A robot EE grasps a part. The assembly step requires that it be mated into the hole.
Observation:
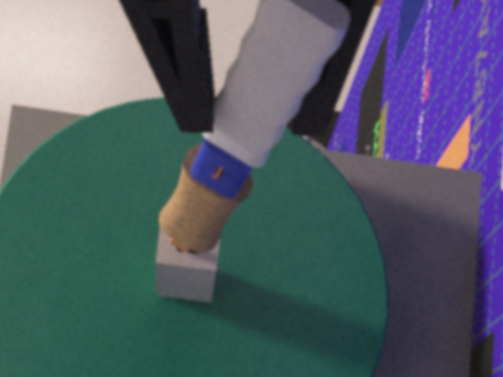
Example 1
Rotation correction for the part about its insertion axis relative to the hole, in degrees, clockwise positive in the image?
-22
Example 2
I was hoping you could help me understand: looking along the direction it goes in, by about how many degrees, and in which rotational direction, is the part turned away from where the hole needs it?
22° clockwise
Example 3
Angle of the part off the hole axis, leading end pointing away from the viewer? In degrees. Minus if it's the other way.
1
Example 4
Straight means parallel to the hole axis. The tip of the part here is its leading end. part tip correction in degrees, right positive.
8
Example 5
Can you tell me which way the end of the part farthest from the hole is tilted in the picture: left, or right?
Right
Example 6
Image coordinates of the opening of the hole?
(188, 248)
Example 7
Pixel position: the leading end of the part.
(179, 245)
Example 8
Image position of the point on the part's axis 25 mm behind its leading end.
(208, 192)
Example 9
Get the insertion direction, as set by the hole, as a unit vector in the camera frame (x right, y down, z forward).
[-0.13, 0.17, 0.98]
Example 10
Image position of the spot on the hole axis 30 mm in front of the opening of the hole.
(193, 177)
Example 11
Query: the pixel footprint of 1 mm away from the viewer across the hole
5.7
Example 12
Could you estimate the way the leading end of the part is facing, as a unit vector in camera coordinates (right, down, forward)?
[-0.27, 0.15, 0.95]
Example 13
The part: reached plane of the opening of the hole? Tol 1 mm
yes
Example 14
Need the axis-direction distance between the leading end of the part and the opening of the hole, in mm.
0
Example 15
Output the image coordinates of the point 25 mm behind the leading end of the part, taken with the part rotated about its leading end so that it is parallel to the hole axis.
(182, 188)
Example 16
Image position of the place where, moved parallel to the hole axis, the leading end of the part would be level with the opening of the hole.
(179, 246)
